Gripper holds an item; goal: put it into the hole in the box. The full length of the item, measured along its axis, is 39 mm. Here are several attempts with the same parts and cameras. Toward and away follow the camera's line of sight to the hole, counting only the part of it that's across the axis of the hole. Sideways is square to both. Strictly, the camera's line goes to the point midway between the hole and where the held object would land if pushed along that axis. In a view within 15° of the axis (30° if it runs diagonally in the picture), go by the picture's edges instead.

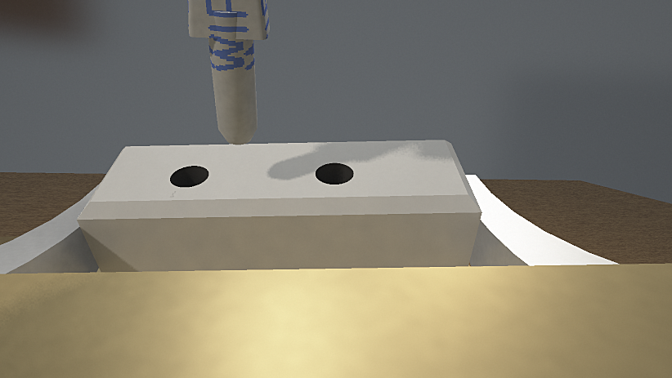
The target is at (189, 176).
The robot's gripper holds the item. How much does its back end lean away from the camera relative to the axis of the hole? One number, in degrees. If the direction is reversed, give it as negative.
-2
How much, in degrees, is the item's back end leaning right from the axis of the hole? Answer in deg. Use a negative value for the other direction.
3
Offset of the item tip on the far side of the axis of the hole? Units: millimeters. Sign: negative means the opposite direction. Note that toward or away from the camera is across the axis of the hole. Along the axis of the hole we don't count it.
-4.7
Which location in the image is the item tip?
(238, 138)

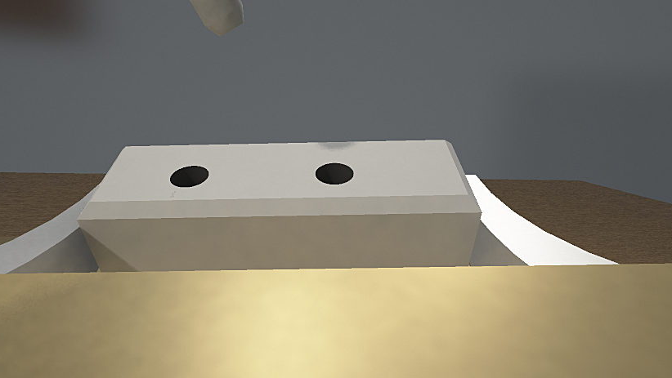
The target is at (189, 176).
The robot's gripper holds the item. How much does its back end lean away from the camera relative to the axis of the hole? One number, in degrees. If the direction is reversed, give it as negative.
18
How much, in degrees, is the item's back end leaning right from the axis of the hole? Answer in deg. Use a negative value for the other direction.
-22
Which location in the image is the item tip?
(232, 29)

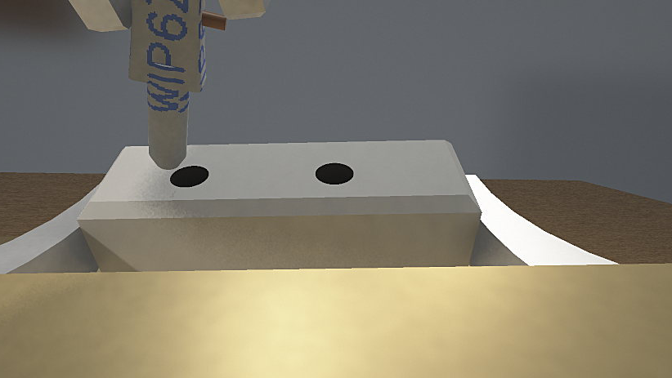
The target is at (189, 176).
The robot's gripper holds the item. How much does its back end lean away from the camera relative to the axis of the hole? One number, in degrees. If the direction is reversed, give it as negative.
-11
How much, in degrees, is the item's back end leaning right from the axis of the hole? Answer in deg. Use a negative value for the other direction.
12
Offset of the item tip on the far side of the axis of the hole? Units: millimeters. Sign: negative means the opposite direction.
1.8
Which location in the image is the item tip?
(167, 162)

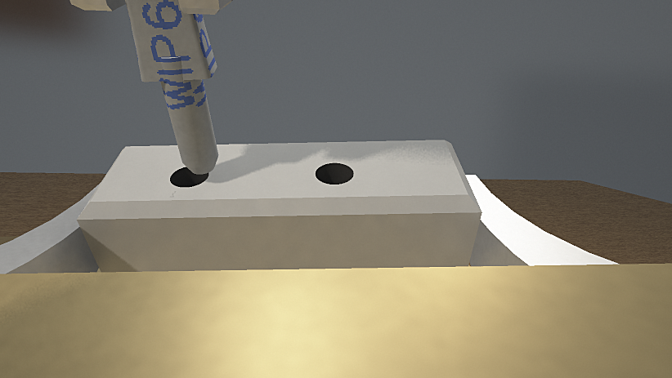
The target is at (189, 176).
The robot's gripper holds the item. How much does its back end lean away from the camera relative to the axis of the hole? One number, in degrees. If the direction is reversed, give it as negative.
2
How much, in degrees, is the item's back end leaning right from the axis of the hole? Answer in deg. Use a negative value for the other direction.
-1
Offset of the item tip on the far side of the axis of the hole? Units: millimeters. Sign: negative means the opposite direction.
-1.5
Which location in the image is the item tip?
(202, 168)

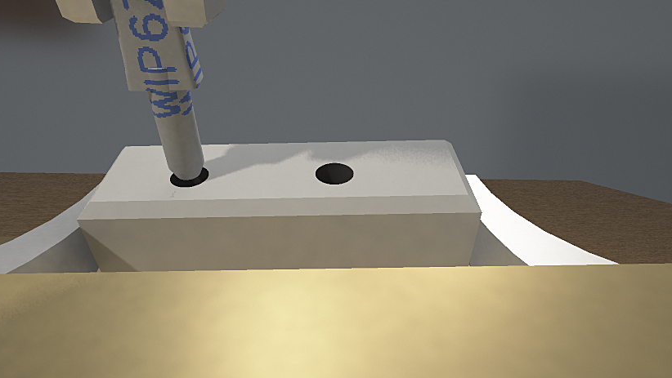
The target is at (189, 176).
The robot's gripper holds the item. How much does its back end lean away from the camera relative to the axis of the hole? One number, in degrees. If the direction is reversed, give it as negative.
0
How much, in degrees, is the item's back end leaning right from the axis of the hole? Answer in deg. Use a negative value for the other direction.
0
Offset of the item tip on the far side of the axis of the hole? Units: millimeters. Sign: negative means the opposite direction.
0.0
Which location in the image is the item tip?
(188, 173)

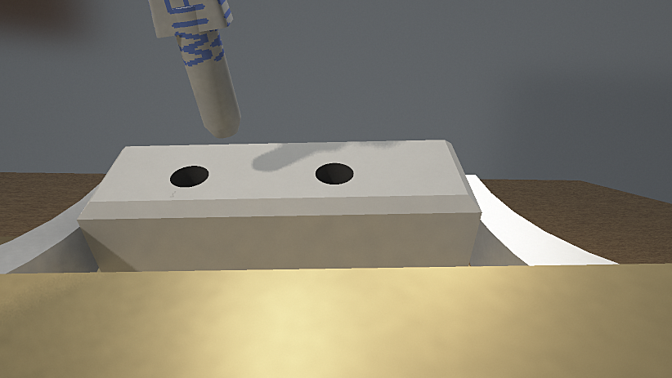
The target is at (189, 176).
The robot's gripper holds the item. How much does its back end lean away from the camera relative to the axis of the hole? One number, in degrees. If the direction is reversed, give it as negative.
5
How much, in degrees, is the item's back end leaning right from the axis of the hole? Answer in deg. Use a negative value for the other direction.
-6
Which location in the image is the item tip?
(226, 132)
